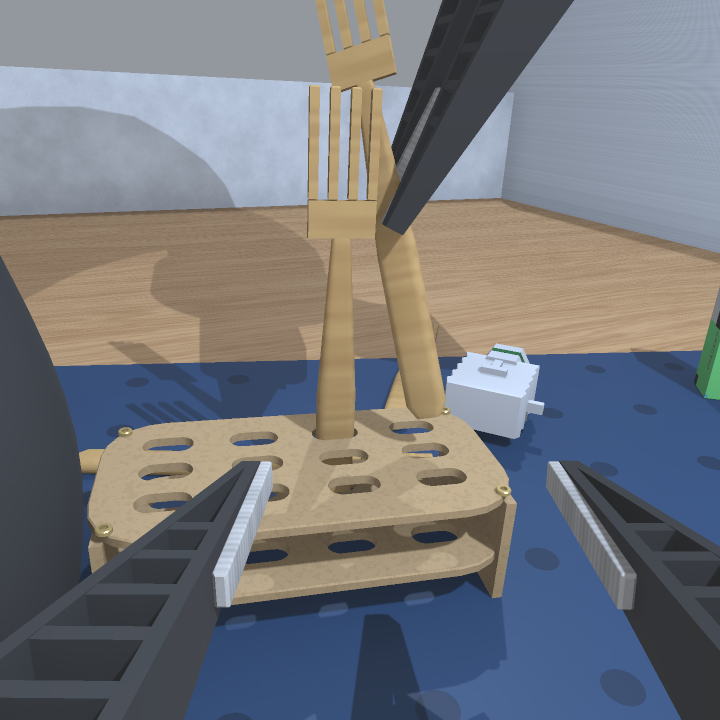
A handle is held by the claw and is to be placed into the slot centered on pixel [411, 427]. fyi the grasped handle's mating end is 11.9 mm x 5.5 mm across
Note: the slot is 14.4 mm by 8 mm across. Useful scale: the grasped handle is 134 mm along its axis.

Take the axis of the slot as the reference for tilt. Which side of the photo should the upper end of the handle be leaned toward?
The right.
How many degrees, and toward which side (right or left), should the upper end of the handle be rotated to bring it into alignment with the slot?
16° to the right
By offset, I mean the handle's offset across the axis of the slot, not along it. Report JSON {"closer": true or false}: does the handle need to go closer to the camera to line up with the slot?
{"closer": false}
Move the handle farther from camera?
Yes
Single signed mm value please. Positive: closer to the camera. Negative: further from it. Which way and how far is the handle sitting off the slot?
13
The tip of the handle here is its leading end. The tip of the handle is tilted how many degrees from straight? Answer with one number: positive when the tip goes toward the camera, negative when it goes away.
+15°
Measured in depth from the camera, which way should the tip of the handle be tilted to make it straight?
Away from the camera
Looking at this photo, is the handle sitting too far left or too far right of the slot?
It's sitting too far right.
